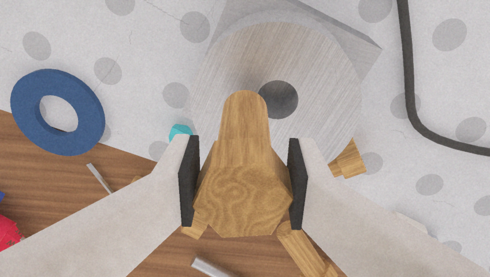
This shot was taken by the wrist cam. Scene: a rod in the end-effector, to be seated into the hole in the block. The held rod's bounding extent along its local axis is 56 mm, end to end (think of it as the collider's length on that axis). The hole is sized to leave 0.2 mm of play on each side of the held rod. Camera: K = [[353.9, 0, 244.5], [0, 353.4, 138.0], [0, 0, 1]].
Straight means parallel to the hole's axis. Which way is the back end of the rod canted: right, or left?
It's canted right.

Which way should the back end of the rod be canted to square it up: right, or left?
It should be canted left.

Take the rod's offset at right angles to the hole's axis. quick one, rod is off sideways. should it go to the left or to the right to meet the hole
to the right

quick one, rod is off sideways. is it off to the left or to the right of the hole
to the left

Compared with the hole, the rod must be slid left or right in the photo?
Right
